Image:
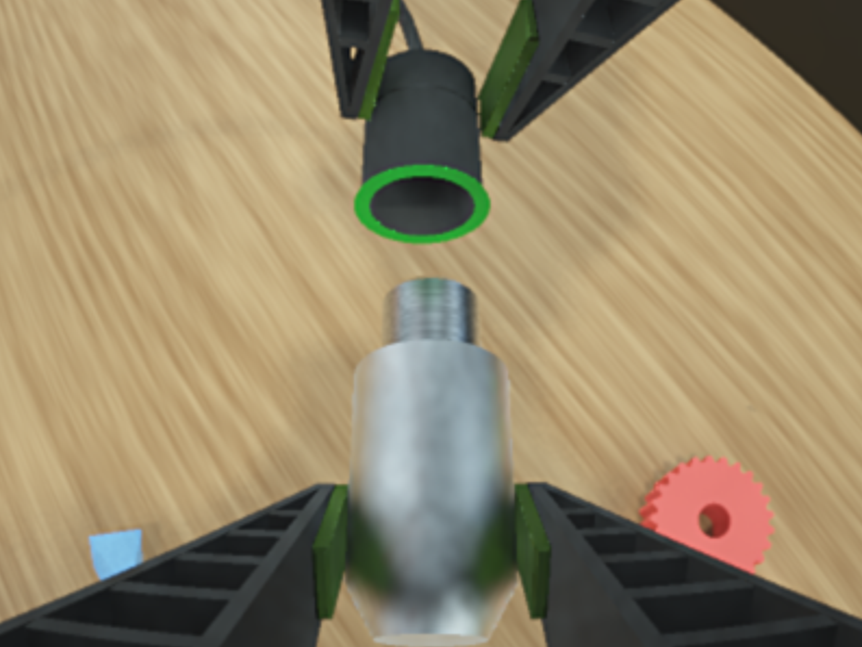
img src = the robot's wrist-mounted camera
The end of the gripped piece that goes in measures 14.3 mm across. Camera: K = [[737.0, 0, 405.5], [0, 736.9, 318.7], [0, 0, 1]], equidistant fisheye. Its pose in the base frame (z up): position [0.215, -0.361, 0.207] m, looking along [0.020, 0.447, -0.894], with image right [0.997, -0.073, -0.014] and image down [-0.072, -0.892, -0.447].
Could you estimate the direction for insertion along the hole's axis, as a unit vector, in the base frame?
[0.08, 1.00, 0.00]

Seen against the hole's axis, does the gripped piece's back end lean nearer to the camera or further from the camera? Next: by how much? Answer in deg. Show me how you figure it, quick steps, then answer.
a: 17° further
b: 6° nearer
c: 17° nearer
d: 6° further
If it were straight, the gripped piece would be seen about 62° from end-on
It's seen about 56° from end-on
Its back end leans 62 - 56 = 6° nearer to the camera, so its tip points further from the camera
So: b

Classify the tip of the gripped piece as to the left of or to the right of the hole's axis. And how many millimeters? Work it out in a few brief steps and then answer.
Tip at (431, 293), hole at (422, 207)
Gap along the axis ≈ 7.7 mm
Pushed straight in, it lands at (430, 249)
Its miss has a component of 8.0 px to the right
Scale that way ≈ 6.83 px/mm
Offset = 8.0 / 6.83 = 1.2 mm
So: Right, 1.2 mm

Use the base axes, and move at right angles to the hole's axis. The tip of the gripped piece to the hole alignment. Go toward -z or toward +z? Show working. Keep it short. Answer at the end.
Move to the right ≈ -1.2 mm, along [1.00, -0.08, 0.01]
Move further from the camera ≈ -11.3 mm, along [0.01, 0.00, -1.00]
z: -1.2 × 0.01 + -11.3 × -1.0 = 11.3 mm
So: +z

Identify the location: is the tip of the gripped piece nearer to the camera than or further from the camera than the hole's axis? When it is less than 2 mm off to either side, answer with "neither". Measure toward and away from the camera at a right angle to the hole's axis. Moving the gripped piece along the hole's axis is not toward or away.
Further

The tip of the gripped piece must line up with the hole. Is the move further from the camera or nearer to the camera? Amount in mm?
Nearer, 11.3 mm

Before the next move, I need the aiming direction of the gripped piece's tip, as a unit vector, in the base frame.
[0.09, 0.99, -0.09]
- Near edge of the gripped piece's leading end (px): (431, 274)
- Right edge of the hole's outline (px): (474, 207)
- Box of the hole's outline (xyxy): [369, 175, 474, 235]
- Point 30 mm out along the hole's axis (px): (422, 411)
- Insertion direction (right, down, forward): [0.01, -0.90, 0.44]
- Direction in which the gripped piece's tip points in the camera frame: [0.01, -0.85, 0.53]
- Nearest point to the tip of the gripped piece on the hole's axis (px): (422, 254)
